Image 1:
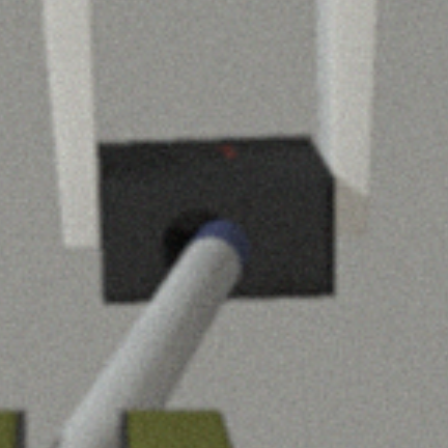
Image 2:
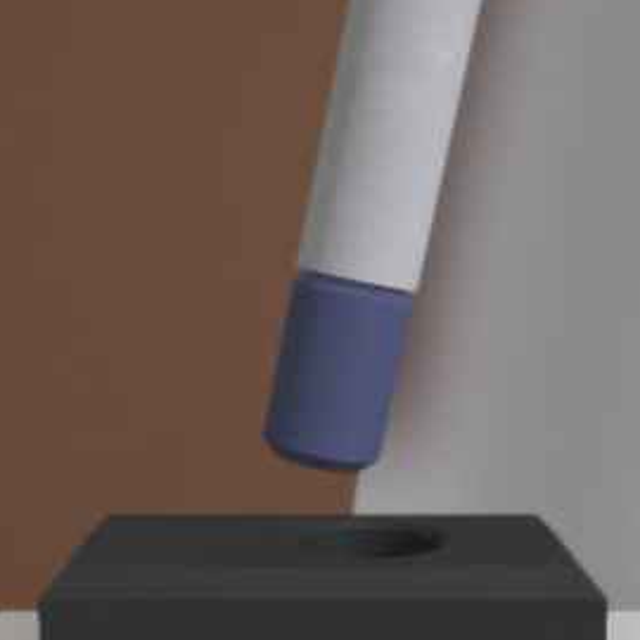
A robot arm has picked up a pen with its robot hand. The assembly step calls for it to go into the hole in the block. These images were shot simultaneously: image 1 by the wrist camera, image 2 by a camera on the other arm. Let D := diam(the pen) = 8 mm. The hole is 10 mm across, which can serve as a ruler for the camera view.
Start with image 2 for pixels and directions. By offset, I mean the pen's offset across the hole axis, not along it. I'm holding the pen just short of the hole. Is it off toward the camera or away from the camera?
It's off toward the camera.
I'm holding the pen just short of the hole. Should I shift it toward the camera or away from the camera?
I should shift it away from the camera.
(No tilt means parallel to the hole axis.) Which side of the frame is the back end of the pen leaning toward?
Right
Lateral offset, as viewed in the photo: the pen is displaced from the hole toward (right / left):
Left
